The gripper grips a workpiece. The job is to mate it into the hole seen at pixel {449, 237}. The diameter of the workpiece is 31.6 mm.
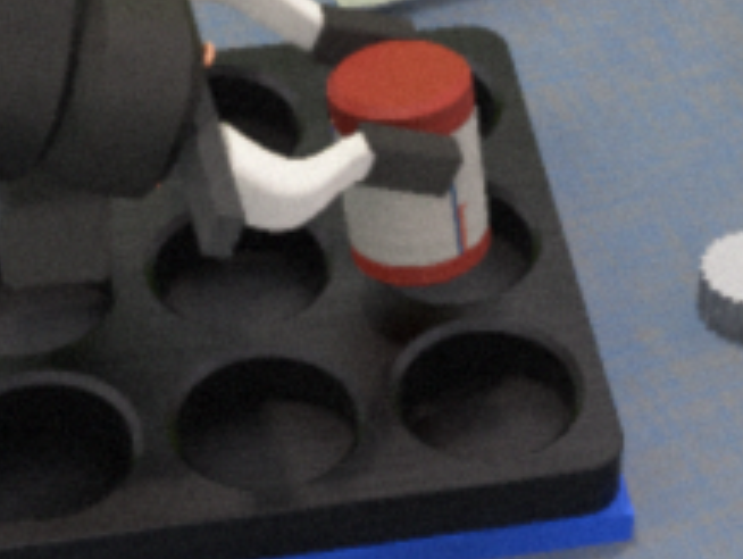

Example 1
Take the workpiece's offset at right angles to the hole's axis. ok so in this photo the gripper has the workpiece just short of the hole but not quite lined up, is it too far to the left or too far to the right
too far to the left
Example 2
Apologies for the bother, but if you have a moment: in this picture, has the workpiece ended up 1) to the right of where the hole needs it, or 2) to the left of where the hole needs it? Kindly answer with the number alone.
2
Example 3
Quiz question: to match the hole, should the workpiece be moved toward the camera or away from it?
Away from it
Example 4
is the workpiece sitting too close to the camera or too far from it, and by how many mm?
too close to the camera, 18.8 mm
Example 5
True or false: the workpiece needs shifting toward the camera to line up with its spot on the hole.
False
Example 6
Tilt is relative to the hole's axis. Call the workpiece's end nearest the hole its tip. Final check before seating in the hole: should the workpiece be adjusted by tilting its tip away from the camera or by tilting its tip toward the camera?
It should be adjusted by tilting its tip 9° away from the camera.
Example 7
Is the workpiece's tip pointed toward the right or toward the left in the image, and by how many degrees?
Toward the right, 6°
